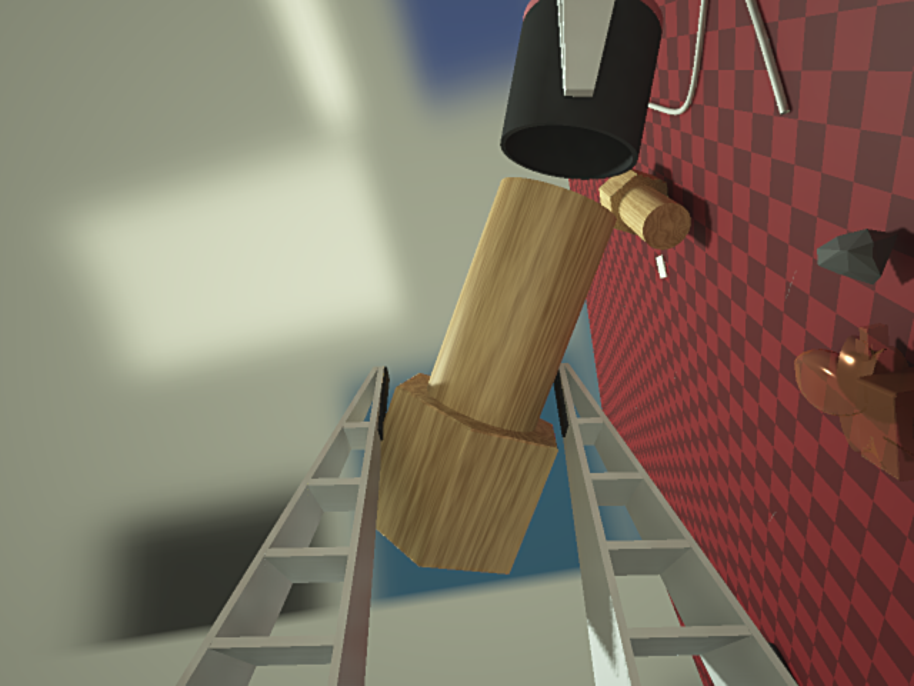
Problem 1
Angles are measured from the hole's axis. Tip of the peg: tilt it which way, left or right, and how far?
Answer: 10° to the left
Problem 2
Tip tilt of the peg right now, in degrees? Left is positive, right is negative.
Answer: -10°
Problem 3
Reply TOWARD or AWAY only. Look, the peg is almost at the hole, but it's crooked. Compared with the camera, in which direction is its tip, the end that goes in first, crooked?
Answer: TOWARD
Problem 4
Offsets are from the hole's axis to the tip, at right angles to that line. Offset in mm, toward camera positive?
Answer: -3.2 mm
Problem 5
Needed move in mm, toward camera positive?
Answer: 3.2 mm
